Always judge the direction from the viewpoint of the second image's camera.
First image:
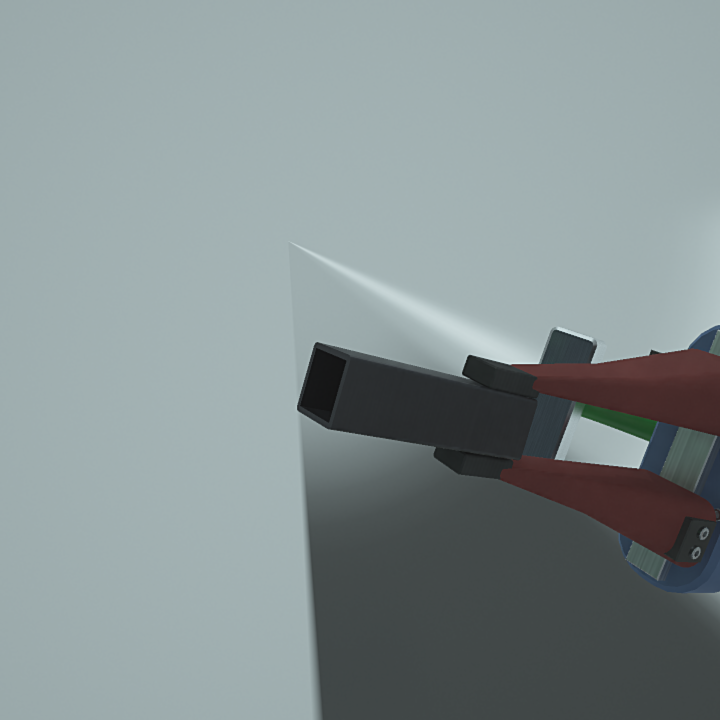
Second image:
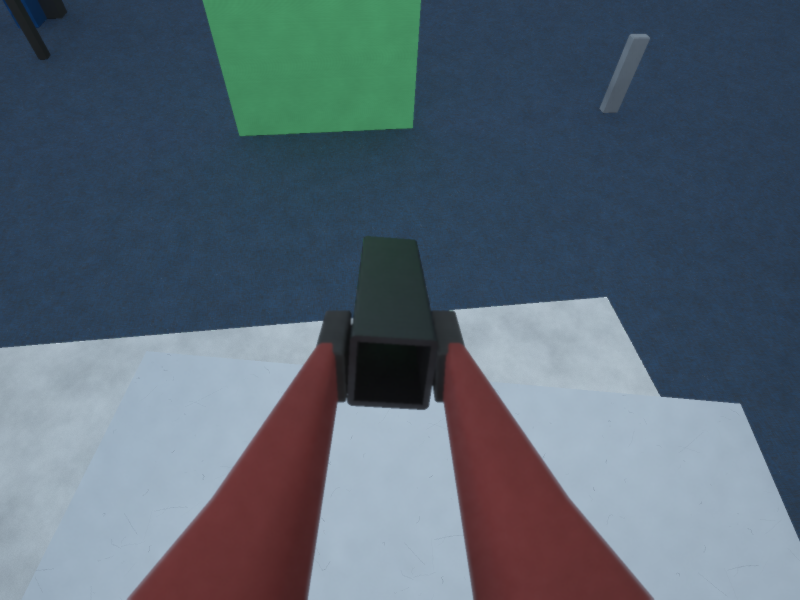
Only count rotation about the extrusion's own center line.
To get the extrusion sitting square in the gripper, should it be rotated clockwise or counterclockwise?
Counterclockwise

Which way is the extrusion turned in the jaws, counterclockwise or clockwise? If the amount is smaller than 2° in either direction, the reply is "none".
Clockwise

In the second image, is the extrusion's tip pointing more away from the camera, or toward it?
Away
